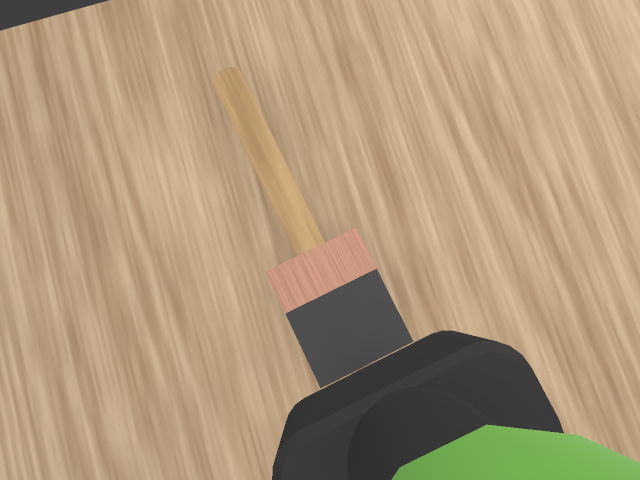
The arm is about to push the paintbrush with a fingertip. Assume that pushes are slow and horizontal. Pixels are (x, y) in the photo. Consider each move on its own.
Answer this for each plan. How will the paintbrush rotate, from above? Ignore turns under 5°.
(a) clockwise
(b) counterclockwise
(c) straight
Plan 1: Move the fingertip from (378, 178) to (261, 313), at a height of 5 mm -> c
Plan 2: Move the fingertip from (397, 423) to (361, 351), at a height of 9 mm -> c
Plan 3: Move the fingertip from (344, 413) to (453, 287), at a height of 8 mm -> b
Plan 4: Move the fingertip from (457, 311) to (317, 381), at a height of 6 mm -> a
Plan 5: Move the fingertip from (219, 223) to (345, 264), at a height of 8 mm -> c
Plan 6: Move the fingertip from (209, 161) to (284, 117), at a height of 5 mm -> a
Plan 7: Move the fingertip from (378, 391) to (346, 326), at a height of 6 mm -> c
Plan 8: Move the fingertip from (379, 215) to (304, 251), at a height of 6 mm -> c
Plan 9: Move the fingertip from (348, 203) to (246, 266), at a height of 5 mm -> b
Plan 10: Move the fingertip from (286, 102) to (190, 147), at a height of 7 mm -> b
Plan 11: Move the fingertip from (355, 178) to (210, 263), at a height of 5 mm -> b
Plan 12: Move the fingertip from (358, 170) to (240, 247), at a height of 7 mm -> b
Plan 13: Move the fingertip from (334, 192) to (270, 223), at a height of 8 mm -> b
